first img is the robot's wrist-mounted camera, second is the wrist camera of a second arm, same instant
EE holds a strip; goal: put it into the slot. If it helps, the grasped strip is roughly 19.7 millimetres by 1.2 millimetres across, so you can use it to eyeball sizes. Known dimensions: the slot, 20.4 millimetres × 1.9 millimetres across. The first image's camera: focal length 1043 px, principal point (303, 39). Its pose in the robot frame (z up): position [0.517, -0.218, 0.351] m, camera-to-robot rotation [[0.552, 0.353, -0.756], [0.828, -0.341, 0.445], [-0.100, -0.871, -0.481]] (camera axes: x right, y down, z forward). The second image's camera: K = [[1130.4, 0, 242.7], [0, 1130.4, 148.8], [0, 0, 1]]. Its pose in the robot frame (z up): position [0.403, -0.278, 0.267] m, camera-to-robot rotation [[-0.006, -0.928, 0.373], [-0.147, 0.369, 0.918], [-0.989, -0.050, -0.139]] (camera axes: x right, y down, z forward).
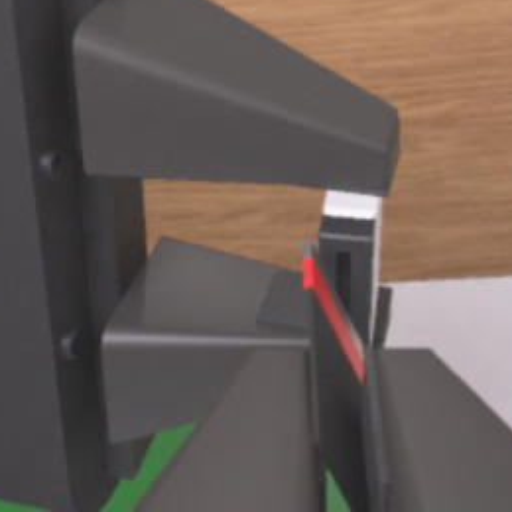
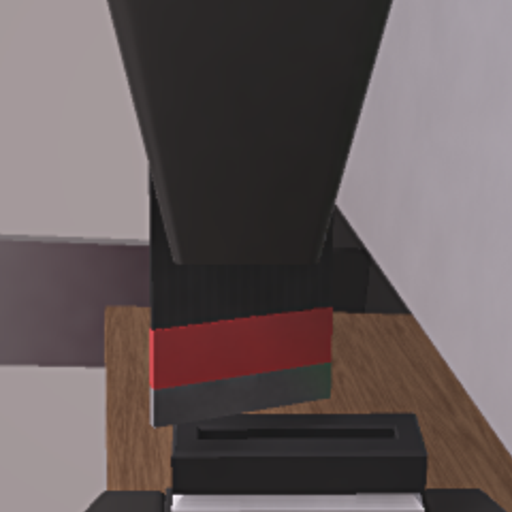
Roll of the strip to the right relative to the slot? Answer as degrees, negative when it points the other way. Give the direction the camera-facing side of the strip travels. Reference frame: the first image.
-22
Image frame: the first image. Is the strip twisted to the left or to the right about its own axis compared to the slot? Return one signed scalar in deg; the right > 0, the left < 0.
-22
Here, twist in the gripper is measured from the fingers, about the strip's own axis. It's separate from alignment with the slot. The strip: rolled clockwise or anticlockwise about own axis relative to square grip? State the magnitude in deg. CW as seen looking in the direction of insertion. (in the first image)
22 degrees anticlockwise
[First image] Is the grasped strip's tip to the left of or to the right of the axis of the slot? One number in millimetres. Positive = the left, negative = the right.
1.9
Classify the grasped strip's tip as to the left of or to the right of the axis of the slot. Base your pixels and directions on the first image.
Left
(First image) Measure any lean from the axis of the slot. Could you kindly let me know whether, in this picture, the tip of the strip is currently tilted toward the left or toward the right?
The tip is tilted toward the left.
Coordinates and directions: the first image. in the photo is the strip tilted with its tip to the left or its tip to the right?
left
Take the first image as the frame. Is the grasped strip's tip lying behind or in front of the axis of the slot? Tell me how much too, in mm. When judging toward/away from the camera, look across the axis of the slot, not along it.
5.6 mm in front
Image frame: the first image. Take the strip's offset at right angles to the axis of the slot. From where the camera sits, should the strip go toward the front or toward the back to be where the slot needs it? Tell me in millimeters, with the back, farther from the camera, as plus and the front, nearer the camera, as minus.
+5.6 mm
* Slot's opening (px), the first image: (343, 311)
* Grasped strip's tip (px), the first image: (332, 293)
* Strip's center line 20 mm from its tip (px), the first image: (341, 398)
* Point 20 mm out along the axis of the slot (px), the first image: (326, 413)
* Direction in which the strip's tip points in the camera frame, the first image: [-0.03, -0.42, 0.91]
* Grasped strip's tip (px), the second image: (243, 410)
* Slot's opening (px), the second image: (297, 431)
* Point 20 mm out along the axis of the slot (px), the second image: (302, 257)
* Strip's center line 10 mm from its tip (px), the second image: (243, 317)
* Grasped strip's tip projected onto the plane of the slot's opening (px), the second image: (243, 438)
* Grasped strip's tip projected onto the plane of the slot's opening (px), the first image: (335, 278)
